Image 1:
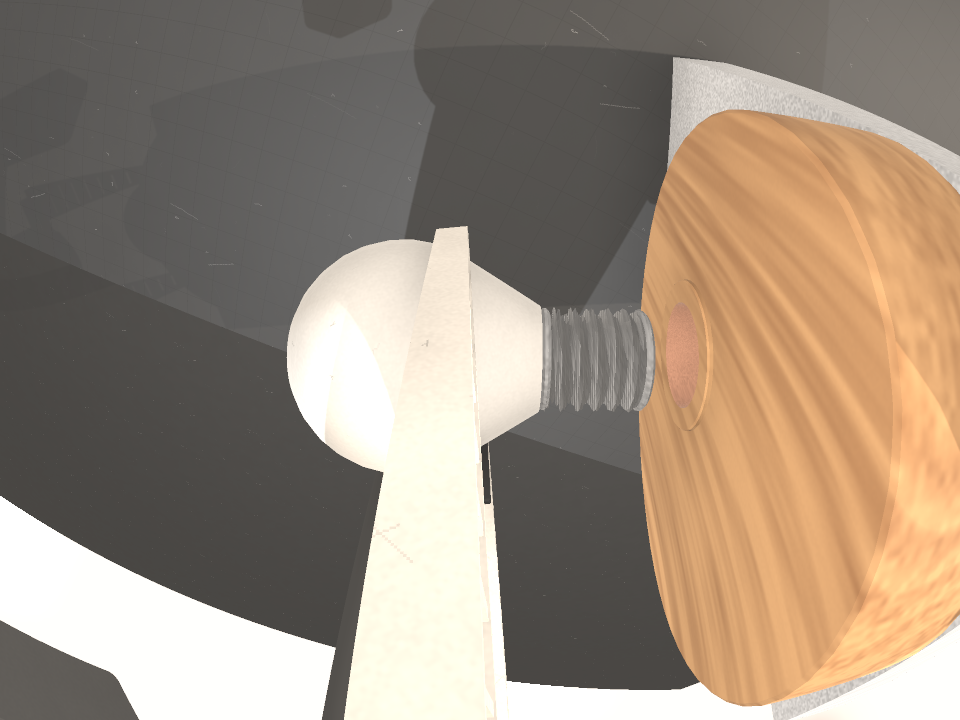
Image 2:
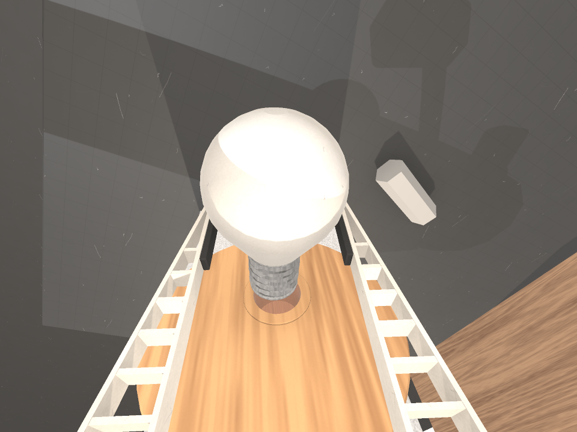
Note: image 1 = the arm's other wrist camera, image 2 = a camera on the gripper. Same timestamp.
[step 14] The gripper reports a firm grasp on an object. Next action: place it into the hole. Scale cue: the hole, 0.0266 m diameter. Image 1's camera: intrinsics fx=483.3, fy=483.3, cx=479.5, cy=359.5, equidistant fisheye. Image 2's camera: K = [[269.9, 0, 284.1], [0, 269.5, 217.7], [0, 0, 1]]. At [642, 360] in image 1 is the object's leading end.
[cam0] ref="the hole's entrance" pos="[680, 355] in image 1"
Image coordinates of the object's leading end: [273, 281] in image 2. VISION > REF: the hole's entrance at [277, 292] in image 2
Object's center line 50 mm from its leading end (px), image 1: [441, 357]
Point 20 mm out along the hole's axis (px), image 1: [604, 357]
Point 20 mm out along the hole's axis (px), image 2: [275, 268]
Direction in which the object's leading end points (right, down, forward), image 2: [-0.03, 0.80, 0.60]
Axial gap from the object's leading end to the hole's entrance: 10.1 mm
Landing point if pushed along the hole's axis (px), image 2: [274, 293]
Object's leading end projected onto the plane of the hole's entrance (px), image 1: [679, 359]
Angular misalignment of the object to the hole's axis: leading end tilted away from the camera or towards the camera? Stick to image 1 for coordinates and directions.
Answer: Away
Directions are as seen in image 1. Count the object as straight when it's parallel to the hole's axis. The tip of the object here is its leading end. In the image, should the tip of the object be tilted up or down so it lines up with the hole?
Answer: up
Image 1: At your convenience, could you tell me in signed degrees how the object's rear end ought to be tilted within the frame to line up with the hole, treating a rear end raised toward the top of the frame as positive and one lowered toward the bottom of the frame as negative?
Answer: -2.3°
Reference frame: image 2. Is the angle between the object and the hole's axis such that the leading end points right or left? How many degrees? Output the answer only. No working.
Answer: Left, 2.8°
